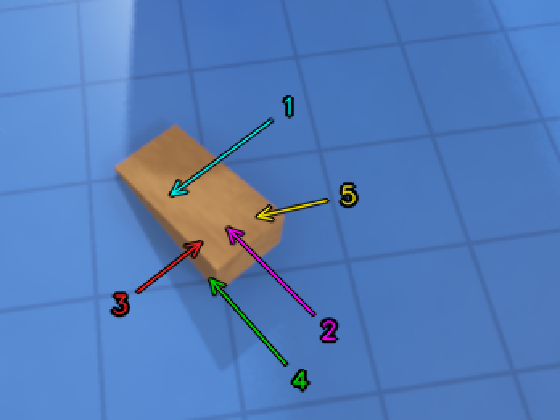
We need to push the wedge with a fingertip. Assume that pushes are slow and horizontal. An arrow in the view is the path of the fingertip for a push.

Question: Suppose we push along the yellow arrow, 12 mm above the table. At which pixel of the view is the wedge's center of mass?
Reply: [207, 211]

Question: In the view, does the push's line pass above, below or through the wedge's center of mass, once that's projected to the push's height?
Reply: Below it

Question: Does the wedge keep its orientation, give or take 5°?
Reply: No
